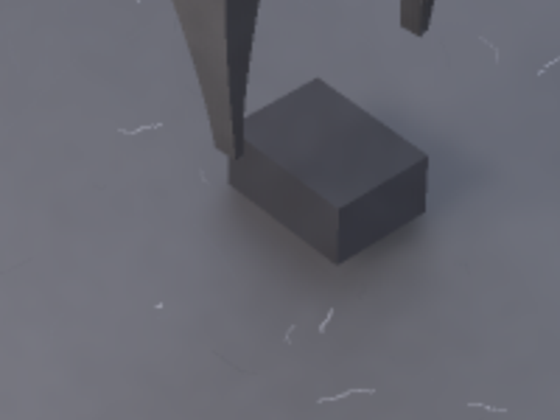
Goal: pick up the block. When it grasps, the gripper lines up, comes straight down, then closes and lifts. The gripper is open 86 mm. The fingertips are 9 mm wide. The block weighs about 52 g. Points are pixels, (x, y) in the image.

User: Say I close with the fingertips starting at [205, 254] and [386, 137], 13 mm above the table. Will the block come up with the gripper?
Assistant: Yes.
